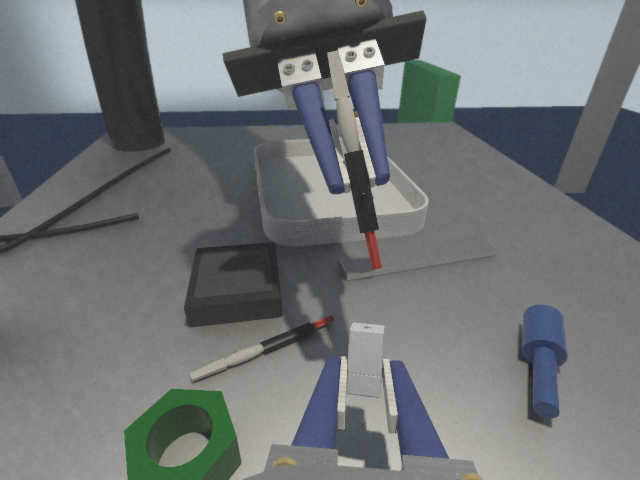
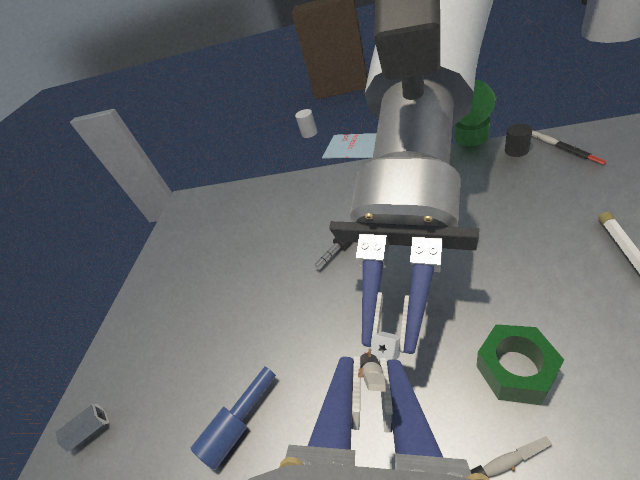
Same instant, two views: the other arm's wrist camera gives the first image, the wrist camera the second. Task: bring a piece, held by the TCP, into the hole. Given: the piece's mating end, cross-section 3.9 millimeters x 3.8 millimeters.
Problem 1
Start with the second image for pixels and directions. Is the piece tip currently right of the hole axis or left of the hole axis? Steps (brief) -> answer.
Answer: Tip at (367, 355), hole at (382, 348)
Gap along the axis ≈ 22.4 mm
Pushed straight in, it lands at (377, 349)
Its miss has a component of 5.1 px left
Scale that way ≈ 1.88 px/mm
Offset = 5.1 / 1.88 = 2.7 mm
Answer: left

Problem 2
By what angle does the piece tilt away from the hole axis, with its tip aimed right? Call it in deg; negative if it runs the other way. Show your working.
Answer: Tip at (367, 355)
50 mm back along its center line: (371, 369)
If it were straight, that would be at (334, 372)
The difference has a component of 36.4 px right
At about 2.8 px/mm, that's 36.4 / 2.8 = 13.0 mm
Its tail end leans asin(13.0 / 50) = 15° that way, so its tip points left
Answer: -15

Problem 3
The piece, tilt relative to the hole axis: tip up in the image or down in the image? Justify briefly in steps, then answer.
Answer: Tip at (367, 355)
50 mm back along its center line: (371, 369)
If it were straight, that would be at (334, 372)
The difference has a component of 4.8 px up in the image
At about 3.04 px/mm, that's 4.8 / 3.04 = 1.6 mm
Its tail end leans asin(1.6 / 50) = 2° that way, so its tip points down in the image
Answer: down

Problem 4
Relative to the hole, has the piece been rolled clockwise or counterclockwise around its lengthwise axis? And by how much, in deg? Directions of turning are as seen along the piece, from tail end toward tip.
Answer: Can't tell exactly from this view: probably between 12° clockwise and 19° counterclockwise. A closer look or another angle would help.
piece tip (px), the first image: (377, 268)
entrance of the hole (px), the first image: (367, 327)
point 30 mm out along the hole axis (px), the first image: (371, 248)
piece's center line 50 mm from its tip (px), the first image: (351, 141)
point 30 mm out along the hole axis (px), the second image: (369, 355)
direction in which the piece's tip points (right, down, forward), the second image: [0.09, 0.22, 0.97]
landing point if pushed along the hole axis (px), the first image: (374, 327)

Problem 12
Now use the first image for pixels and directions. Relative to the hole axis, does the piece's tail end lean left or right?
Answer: left
